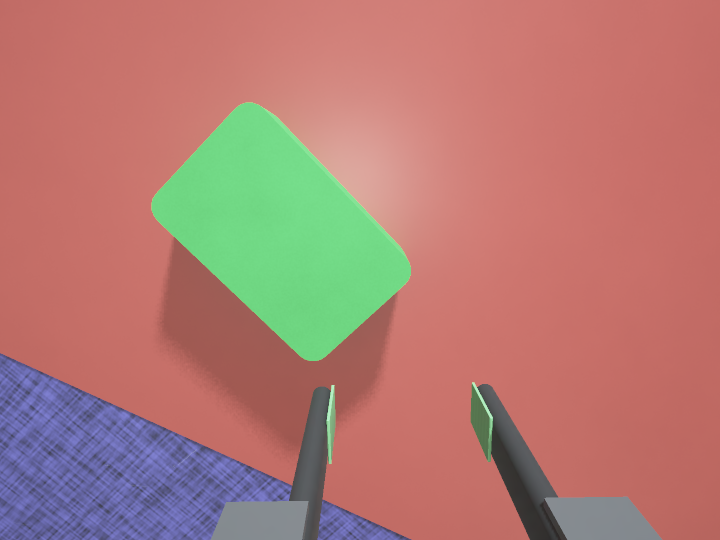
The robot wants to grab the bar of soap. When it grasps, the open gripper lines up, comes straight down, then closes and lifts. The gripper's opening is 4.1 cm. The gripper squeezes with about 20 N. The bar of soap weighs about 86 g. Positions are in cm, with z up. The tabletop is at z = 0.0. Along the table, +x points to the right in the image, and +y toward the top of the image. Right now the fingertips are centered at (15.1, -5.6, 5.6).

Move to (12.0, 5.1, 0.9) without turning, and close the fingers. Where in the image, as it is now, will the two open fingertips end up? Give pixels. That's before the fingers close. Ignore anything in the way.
(251, 60) and (367, 57)

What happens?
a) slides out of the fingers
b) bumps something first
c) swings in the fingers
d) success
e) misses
e
